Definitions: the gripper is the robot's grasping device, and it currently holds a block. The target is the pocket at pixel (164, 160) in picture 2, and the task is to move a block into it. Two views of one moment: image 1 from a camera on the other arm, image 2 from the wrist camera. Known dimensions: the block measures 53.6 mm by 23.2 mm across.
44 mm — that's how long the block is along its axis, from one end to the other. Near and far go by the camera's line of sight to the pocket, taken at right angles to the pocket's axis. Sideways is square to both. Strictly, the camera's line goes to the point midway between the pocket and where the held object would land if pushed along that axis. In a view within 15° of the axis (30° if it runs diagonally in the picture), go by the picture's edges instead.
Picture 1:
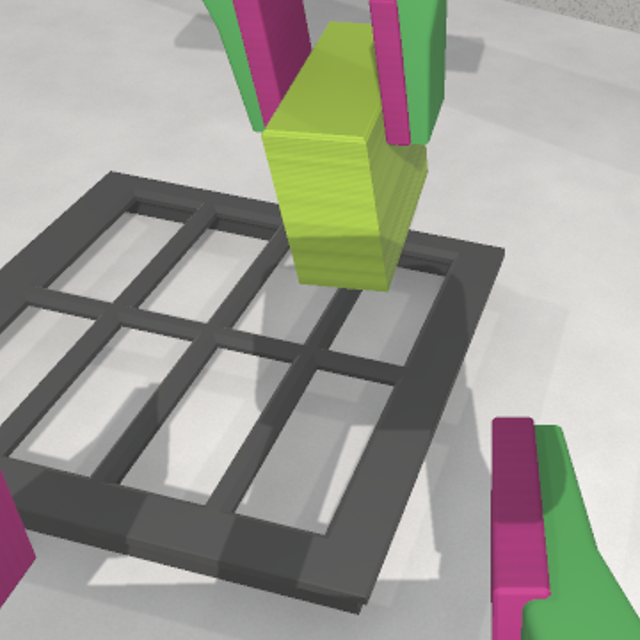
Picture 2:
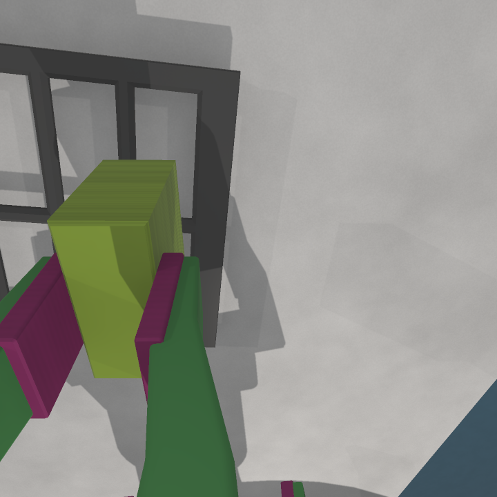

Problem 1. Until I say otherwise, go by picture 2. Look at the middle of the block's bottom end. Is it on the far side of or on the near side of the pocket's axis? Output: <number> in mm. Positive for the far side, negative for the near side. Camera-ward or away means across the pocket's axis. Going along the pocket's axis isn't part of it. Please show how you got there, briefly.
Picture 2: leading end at [150, 231], pocket at [164, 160]
Picture 1: leading end at [368, 226], pocket at [393, 296]
Let g be the gap along the axis, d the offset away from picture 2's camera, and s the offset to the right in picture 2
s ≈ 4.6 mm
In picture 2 it looks 25.0 mm out along the axis: 0.3 g + 0.95 d - 0.04 s = 25.0
In picture 1 it looks 19.6 mm out along the axis: 0.77 g - 0.49 d - 0.41 s = 19.6
Solving: g = 37.3 mm, d = 14.7 mm
Final answer: 14.7
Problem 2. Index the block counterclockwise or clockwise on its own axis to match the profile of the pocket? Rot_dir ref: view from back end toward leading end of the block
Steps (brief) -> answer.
Across its leading end, its midline runs from [120, 231] to [180, 231]
Matched to the pocket, that would run from [120, 228] to [180, 233]
So it's rolled about 6° counterclockwise
Final answer: clockwise
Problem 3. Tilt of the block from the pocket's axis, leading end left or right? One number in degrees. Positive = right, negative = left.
2
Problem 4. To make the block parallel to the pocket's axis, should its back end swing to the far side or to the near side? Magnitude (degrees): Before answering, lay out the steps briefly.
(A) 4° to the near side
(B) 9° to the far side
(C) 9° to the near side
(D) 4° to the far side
Leading end at [150, 231]
30 mm back along its center line: [129, 281]
If it were straight, that would be at [134, 276]
The difference has a component of 6.3 px to the far side
At about 2.84 px/mm, that's 6.3 / 2.84 = 2.2 mm
Its back end leans asin(2.2 / 30) = 4° that way, so its leading end points to the near side
Final answer: A
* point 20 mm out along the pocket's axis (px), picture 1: [391, 246]
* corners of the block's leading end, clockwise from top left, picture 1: [354, 170], [424, 175], [385, 292], [304, 284]
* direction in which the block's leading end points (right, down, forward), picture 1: [0.00, 0.64, 0.77]
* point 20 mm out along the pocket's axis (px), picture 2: [158, 175]
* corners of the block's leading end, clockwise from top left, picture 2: [107, 161], [173, 161], [185, 288], [131, 288]
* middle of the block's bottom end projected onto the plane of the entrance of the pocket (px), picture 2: [163, 194]
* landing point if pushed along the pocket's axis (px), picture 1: [376, 326]
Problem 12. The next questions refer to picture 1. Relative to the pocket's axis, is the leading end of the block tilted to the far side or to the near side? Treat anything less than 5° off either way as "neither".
neither
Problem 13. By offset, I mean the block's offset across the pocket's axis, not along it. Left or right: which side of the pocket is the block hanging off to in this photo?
left
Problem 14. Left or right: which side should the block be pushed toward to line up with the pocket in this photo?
right
